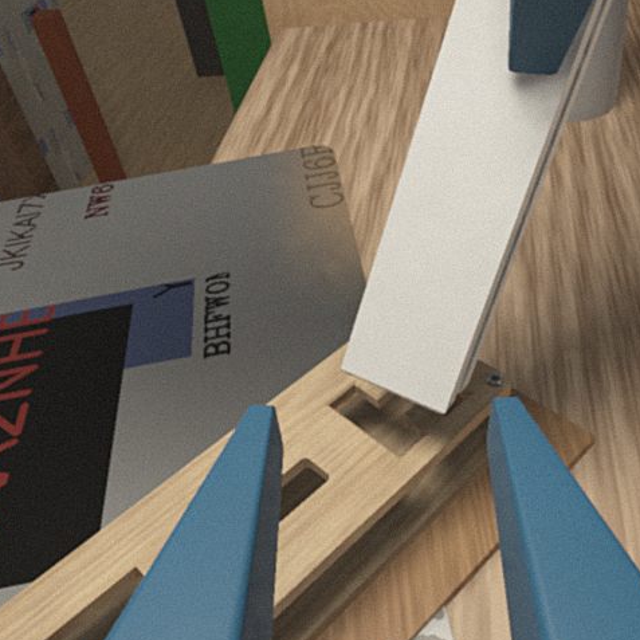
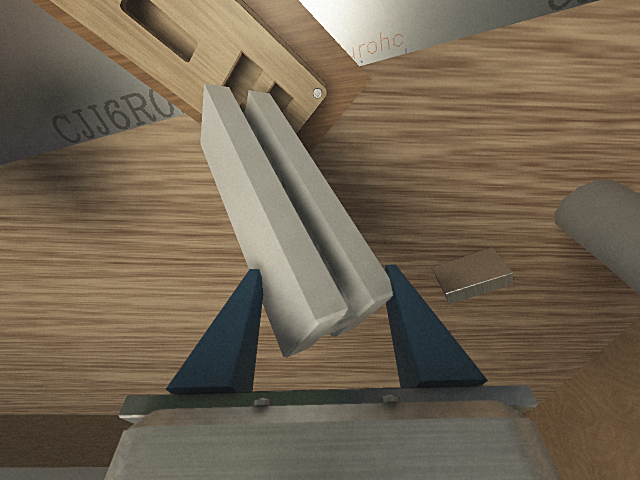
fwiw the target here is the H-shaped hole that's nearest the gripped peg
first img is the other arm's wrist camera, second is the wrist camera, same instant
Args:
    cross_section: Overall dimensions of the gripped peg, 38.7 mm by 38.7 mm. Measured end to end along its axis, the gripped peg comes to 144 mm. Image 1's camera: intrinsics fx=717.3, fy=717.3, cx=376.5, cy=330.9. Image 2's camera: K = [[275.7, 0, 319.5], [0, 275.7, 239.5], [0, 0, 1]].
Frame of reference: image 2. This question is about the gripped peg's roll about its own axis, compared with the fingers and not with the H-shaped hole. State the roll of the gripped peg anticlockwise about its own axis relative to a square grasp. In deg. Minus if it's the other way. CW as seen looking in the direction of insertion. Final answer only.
-25.3
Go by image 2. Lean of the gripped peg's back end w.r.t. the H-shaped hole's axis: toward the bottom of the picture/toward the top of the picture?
Down
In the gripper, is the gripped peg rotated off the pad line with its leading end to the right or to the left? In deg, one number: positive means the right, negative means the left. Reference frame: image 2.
-24.5
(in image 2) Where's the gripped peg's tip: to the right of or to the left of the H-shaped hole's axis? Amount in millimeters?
9 mm left
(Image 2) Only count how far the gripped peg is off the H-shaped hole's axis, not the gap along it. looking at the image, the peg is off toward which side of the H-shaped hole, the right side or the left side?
the left side
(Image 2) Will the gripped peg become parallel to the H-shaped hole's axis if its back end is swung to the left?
Yes
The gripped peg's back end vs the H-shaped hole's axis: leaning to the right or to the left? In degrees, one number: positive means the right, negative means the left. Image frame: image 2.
25.2
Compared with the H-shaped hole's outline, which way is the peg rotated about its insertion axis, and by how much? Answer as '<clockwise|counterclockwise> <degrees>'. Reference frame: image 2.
counterclockwise 22.4
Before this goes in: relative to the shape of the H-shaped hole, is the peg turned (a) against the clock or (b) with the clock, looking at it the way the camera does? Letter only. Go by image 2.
a
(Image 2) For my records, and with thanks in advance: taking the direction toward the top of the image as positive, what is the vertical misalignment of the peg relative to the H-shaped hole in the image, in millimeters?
-5 mm
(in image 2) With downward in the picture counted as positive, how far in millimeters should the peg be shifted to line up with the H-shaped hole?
-5 mm
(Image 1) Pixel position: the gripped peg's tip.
(407, 378)
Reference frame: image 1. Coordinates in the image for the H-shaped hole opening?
(398, 398)
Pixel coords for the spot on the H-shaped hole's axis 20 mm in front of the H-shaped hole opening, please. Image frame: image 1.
(393, 362)
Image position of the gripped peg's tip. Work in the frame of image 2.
(233, 117)
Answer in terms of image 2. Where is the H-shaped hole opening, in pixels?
(252, 102)
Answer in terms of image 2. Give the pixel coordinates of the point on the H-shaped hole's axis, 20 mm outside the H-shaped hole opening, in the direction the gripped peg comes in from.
(246, 108)
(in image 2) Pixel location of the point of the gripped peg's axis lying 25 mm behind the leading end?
(246, 142)
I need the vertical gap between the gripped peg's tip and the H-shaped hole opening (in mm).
20
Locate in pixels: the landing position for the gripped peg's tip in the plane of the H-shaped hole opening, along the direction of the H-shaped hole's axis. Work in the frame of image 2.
(240, 110)
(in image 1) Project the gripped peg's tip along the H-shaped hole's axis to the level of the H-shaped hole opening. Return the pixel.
(411, 414)
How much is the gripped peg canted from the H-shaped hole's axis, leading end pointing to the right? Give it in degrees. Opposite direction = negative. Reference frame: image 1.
-24.5
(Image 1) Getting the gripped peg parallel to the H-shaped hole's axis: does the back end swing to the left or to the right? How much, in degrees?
24.5° left
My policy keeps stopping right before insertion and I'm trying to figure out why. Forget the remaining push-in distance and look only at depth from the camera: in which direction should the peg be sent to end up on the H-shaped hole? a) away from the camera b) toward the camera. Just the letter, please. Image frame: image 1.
a
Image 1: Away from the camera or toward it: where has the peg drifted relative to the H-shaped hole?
Toward it
